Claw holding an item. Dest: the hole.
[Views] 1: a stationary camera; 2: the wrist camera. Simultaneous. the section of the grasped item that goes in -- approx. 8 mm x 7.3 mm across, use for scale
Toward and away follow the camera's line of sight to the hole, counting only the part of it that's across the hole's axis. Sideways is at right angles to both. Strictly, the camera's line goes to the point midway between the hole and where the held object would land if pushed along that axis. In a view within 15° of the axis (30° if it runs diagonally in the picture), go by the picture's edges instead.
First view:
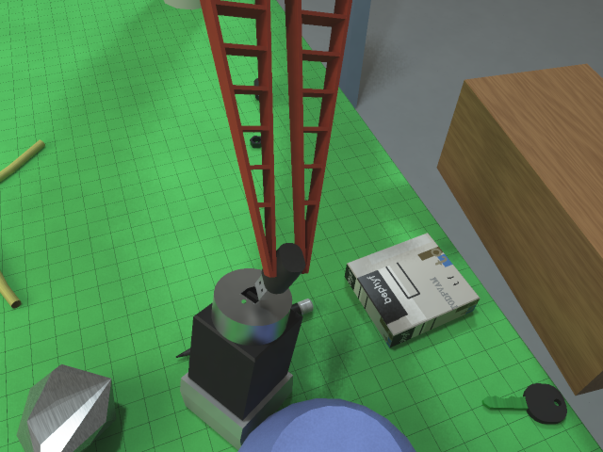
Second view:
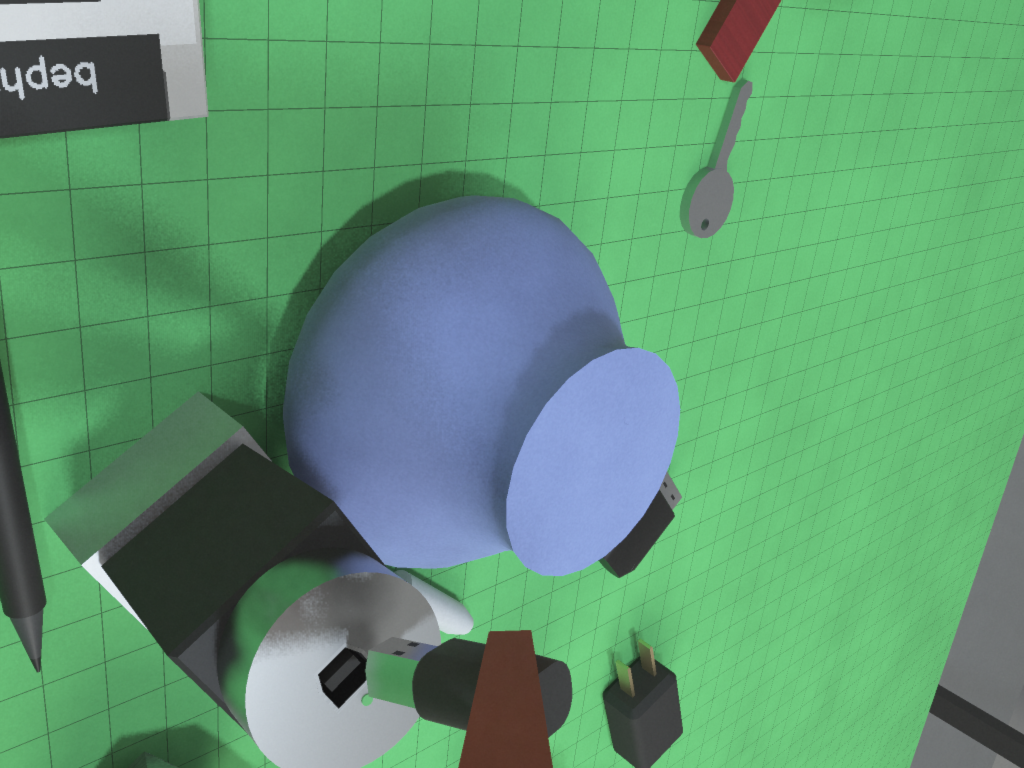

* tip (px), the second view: (381, 664)
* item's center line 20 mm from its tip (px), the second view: (480, 687)

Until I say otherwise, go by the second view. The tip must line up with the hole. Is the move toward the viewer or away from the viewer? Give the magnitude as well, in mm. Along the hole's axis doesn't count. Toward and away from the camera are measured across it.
0 mm
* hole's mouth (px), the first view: (253, 294)
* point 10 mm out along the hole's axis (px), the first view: (256, 278)

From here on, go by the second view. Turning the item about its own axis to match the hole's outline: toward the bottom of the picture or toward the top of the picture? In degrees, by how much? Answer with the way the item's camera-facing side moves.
down, 33°
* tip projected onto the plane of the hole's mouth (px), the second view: (366, 651)
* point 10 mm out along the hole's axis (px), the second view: (372, 701)
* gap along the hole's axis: 5 mm
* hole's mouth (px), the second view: (344, 675)

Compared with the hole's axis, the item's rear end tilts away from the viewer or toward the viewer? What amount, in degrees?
away, 8°

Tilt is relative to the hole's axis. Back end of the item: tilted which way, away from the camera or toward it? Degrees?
Away from the camera, 8°

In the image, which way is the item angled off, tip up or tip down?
Tip down
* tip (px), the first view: (264, 291)
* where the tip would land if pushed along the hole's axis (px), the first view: (262, 299)
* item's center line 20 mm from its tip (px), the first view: (281, 271)

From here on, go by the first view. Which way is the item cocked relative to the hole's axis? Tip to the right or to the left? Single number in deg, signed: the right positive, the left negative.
-14

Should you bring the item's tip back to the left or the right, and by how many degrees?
The right, 14°
